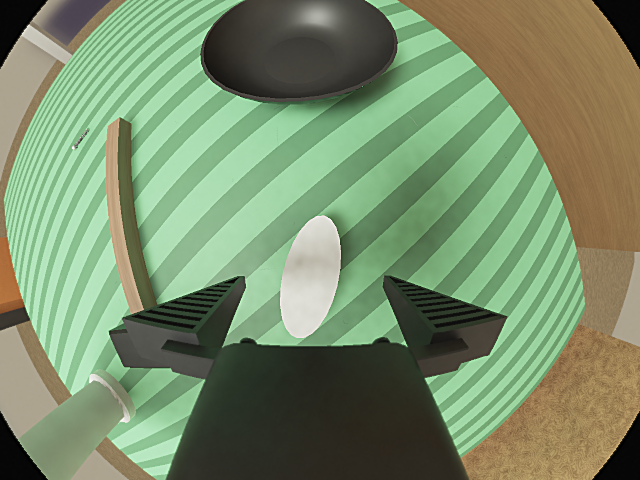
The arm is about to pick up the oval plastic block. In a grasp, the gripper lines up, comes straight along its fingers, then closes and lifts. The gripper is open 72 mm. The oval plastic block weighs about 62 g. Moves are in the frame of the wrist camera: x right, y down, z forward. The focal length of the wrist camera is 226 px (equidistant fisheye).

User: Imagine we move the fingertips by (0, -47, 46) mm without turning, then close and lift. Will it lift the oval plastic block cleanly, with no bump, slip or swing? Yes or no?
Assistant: No

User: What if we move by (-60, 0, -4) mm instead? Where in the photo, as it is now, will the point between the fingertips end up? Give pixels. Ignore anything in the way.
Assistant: (203, 280)

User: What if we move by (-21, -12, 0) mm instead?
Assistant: (273, 258)

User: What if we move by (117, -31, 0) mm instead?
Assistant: (498, 225)

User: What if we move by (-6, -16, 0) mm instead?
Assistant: (302, 250)

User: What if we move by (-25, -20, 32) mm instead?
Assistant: (277, 242)

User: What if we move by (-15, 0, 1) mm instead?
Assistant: (285, 282)

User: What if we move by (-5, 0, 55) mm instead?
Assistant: (309, 268)
